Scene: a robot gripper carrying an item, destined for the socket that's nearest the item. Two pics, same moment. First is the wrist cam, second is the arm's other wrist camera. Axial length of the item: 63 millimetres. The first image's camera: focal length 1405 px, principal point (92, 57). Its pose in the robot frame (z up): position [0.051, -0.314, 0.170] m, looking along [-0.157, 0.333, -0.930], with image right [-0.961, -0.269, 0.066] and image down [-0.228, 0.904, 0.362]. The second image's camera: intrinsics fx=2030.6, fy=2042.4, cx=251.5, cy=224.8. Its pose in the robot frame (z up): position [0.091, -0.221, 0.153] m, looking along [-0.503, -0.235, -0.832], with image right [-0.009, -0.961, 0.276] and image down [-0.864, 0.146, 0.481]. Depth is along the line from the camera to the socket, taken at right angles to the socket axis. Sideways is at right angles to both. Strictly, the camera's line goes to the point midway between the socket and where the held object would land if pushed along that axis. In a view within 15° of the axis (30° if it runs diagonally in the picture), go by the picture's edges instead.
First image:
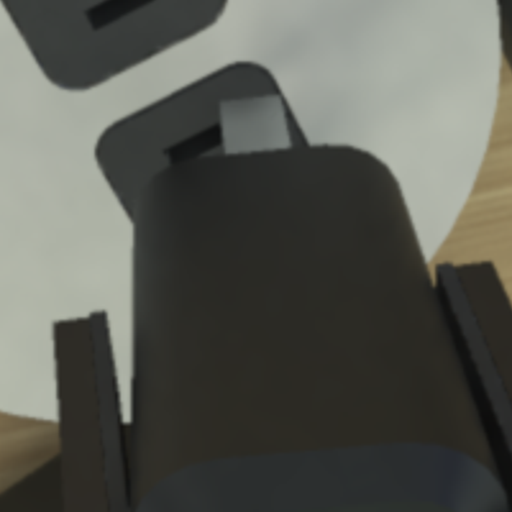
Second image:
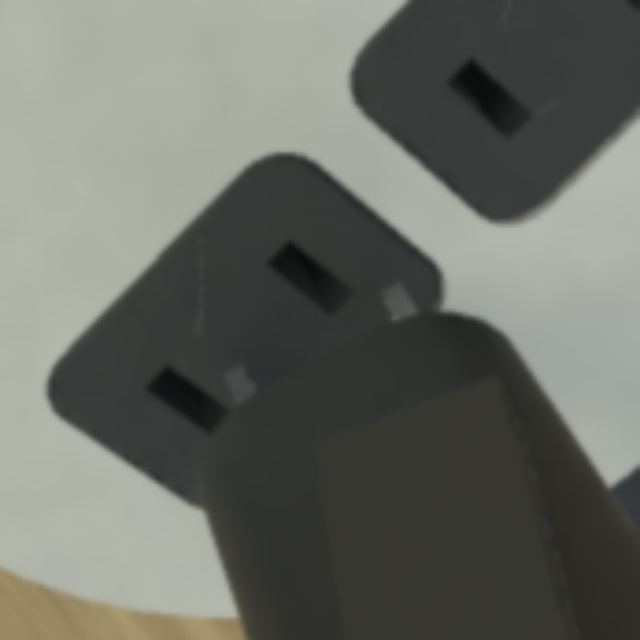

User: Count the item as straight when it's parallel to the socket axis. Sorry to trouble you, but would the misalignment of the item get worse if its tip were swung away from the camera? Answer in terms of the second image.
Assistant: Yes
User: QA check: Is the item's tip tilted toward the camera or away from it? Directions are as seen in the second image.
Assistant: The tip is tilted 6° away from the camera.
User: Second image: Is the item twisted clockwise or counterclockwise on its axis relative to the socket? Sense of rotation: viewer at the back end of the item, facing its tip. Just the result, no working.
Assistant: Clockwise
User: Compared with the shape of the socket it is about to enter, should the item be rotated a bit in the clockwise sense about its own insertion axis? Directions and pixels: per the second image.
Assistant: No
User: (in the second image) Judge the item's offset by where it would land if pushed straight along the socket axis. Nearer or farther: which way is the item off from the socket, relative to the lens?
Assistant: Farther
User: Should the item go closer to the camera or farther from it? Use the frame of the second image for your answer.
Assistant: Closer
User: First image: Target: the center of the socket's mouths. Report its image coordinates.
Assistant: (223, 190)
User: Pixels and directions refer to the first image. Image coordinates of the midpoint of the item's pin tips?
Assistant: (255, 156)
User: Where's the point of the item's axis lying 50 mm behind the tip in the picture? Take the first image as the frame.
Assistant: (306, 478)
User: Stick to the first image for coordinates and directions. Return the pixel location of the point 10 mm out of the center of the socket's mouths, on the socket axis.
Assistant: (238, 235)
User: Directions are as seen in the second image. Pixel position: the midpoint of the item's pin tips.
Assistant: (328, 358)
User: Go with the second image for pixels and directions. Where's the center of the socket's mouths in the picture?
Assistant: (250, 340)
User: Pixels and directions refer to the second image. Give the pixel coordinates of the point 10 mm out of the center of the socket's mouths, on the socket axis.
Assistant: (290, 418)
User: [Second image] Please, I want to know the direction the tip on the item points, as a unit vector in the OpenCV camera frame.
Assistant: [-0.20, -0.42, 0.88]
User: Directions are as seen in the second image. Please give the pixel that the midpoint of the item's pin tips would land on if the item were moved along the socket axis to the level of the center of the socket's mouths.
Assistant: (321, 346)
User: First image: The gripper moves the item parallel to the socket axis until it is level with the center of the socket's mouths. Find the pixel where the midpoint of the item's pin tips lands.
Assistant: (252, 150)
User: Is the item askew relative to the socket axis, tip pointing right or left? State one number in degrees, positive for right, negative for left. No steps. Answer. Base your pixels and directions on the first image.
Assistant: +6
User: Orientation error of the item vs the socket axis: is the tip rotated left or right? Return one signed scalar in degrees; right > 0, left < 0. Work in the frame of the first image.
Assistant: +6
